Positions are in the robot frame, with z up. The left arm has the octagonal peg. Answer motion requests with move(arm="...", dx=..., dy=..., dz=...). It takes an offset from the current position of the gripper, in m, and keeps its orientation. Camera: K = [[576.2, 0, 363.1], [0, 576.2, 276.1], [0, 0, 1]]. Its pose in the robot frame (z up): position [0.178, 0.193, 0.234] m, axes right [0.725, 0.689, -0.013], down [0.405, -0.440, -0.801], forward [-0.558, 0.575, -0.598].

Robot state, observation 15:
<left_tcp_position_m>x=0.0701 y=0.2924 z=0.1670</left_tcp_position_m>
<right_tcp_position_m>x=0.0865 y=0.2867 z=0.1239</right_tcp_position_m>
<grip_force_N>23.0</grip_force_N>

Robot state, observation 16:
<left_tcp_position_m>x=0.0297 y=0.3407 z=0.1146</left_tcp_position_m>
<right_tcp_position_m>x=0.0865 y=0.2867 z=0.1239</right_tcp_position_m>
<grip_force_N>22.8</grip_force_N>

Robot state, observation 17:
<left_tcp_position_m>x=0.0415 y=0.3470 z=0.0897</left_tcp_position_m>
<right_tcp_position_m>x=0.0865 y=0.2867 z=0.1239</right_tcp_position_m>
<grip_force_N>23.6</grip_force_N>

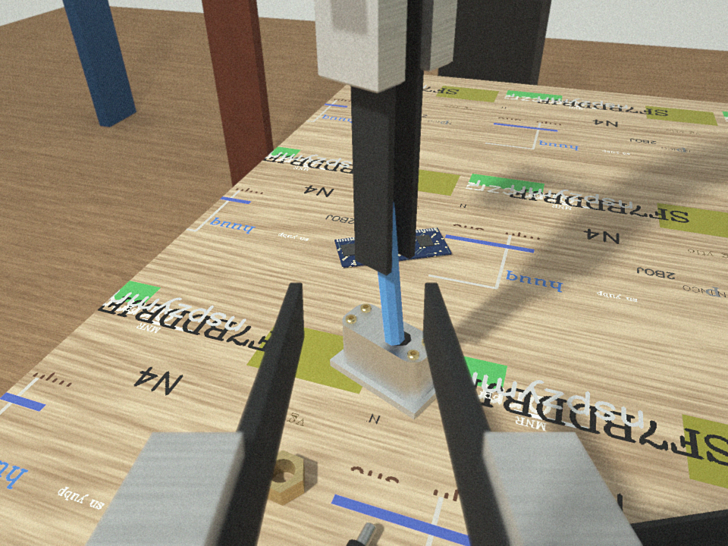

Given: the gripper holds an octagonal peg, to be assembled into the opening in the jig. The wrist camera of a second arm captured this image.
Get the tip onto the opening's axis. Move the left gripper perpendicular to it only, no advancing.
move(arm="left", dx=-0.0005, dy=0.0050, dz=0.0000)
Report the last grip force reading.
23.6 N
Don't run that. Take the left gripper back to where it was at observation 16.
move(arm="left", dx=-0.0118, dy=-0.0063, dz=0.0249)
